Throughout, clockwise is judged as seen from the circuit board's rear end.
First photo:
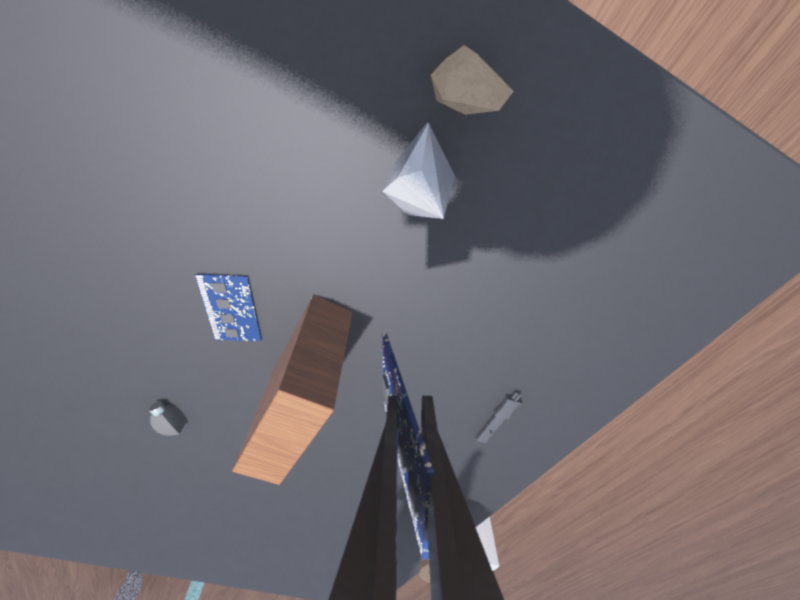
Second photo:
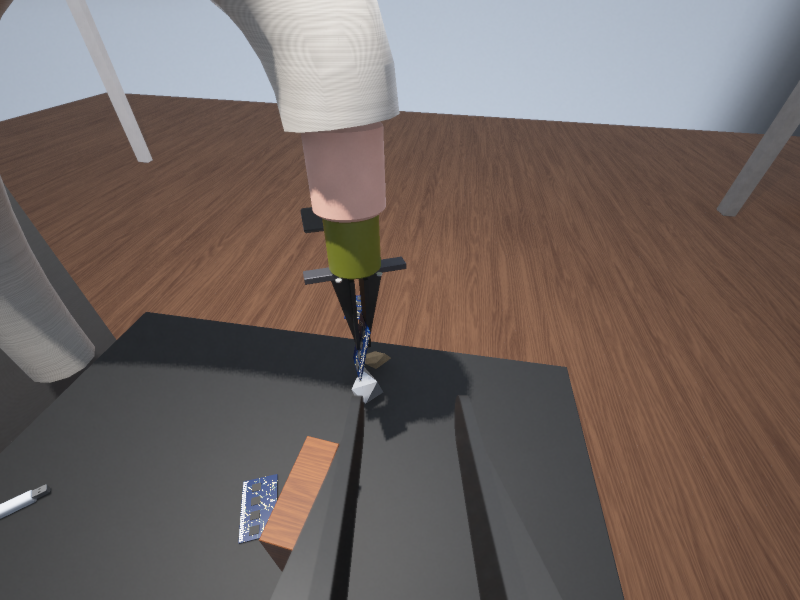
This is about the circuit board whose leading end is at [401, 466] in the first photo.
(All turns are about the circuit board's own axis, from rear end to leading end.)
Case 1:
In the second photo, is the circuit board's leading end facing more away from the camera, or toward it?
Toward
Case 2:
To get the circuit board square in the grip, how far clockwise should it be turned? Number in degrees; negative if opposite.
12
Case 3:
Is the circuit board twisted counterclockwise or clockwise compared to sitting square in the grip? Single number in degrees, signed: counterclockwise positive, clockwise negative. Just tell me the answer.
12
